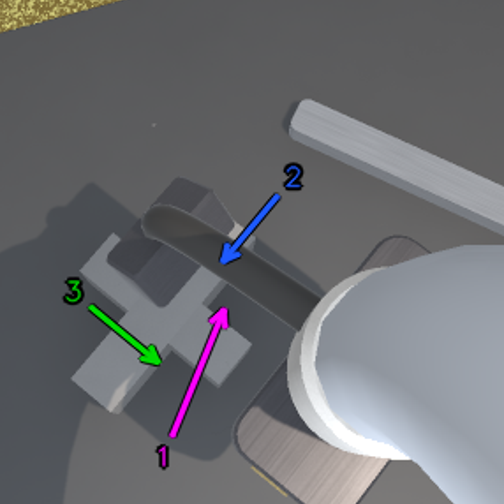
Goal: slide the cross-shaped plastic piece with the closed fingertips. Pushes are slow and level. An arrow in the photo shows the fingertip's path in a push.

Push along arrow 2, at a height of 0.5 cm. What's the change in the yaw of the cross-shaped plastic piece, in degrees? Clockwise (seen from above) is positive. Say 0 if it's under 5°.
0
